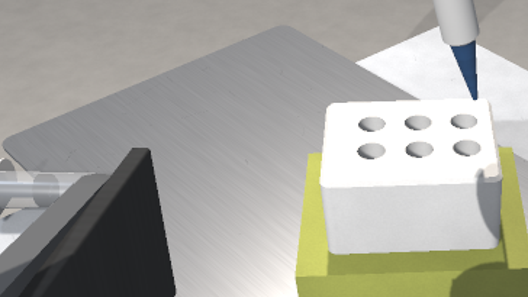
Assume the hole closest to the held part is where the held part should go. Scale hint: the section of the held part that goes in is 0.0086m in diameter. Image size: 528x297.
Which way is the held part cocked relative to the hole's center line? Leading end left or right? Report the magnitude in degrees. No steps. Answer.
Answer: right, 12°
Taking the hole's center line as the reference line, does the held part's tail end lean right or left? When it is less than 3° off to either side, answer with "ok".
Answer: left
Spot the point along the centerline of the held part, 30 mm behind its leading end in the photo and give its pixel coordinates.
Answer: (457, 18)
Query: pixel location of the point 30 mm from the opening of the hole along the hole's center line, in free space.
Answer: (468, 69)
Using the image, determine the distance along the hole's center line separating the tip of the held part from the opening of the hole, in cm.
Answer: 1.9 cm
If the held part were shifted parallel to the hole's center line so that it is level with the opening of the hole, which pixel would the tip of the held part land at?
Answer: (474, 146)
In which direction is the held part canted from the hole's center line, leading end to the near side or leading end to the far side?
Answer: far side
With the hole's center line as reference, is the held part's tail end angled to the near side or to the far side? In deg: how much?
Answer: near side, 4°
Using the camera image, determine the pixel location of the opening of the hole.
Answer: (467, 147)
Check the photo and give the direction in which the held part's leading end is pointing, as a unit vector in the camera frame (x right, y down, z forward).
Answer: [0.20, 0.67, 0.72]
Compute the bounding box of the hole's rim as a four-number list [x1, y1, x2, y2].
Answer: [452, 139, 481, 156]
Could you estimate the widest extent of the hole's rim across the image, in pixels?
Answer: 28 px
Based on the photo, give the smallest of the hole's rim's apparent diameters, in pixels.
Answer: 16 px
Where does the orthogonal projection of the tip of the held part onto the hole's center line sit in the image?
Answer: (467, 100)
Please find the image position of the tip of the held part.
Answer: (475, 98)
